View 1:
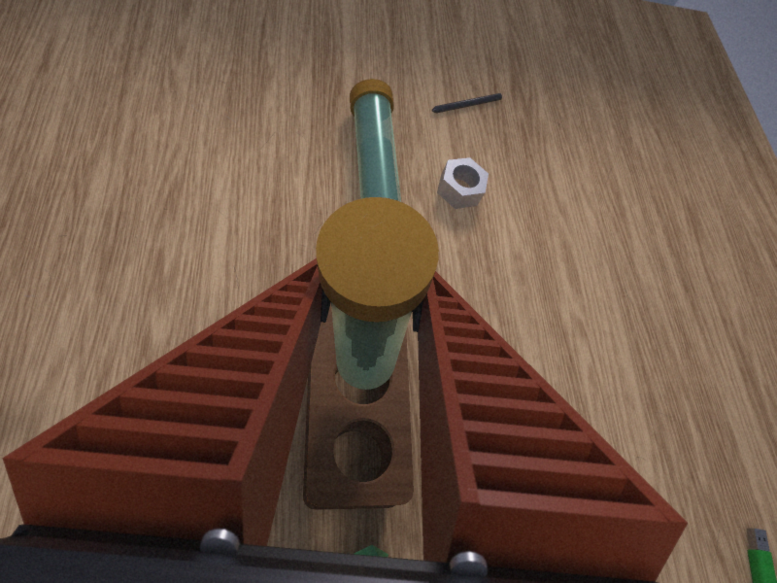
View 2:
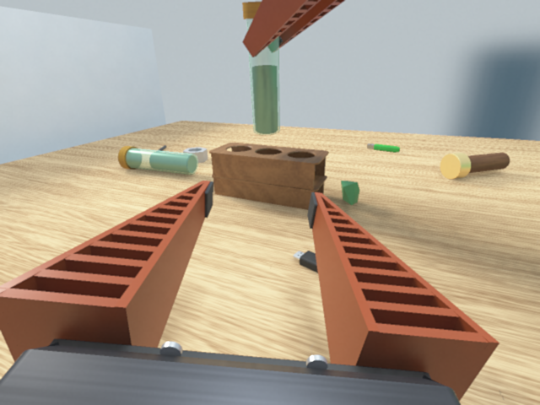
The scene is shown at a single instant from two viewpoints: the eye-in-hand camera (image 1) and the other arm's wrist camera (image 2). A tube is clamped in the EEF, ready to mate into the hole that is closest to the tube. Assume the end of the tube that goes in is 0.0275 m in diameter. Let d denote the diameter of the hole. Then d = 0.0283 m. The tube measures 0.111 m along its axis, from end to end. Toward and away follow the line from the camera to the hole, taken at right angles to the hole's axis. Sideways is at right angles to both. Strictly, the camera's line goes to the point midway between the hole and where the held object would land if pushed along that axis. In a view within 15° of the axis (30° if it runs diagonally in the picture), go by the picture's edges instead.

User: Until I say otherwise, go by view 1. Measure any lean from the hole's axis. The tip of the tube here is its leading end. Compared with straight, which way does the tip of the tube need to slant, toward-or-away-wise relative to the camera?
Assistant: Toward the camera
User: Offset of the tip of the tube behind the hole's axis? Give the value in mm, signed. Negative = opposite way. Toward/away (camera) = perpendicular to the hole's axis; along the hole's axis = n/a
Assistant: +0.1
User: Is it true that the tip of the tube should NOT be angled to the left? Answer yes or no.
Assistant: no
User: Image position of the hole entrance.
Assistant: (363, 376)
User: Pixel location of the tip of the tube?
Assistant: (365, 360)
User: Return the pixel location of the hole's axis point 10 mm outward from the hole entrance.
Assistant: (366, 370)
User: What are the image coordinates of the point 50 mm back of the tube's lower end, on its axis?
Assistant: (369, 325)
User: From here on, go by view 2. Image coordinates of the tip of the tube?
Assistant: (266, 131)
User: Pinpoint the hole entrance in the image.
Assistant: (269, 151)
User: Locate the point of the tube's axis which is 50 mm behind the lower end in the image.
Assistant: (264, 79)
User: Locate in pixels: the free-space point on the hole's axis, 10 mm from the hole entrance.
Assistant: (268, 141)
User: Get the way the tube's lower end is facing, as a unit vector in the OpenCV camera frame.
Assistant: [0.03, 0.84, 0.54]
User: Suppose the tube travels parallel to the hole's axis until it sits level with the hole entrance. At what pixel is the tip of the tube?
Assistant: (267, 151)
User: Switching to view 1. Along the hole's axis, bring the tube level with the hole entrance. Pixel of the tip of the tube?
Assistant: (359, 373)
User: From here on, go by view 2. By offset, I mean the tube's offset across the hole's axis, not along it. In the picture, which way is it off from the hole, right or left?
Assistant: left
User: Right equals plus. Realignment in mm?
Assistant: 2.0 mm
